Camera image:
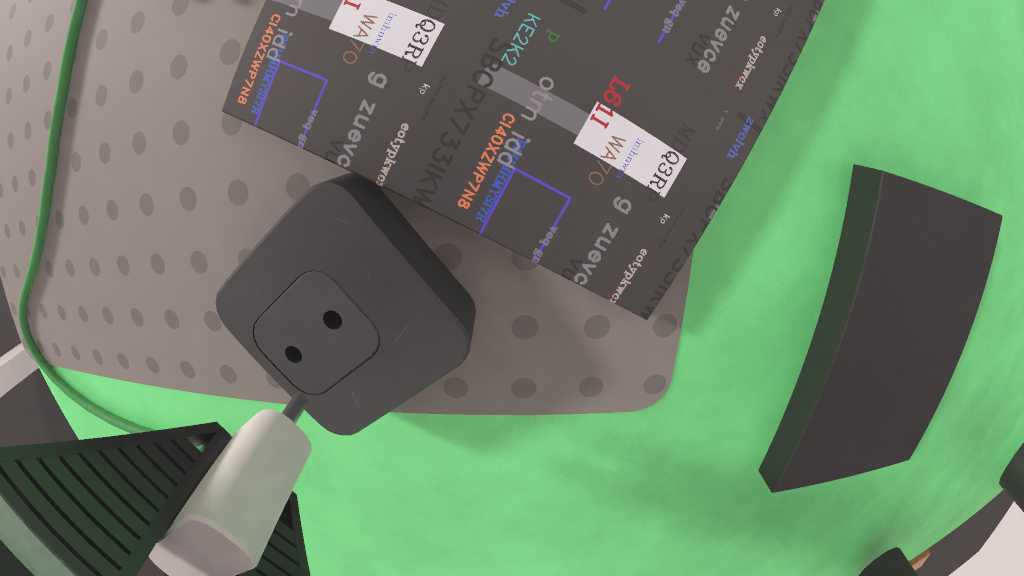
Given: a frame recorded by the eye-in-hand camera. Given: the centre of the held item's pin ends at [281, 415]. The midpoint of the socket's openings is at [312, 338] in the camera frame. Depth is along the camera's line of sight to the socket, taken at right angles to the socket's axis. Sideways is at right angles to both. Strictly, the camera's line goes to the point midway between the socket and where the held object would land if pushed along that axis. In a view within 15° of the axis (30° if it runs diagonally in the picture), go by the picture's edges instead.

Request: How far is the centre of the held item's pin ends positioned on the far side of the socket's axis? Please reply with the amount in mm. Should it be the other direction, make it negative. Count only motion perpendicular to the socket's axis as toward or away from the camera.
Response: 12.6

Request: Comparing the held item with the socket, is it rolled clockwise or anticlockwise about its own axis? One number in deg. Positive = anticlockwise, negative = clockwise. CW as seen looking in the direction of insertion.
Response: 0

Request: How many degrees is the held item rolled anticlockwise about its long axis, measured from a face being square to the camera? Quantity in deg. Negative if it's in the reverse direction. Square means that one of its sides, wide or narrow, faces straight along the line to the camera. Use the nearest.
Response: -11

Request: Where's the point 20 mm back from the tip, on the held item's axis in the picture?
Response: [249, 464]

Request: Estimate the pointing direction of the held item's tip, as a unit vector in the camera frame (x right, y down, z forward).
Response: [-0.03, -0.35, 0.94]

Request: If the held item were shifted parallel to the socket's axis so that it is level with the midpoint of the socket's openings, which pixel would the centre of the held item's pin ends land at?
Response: [307, 376]
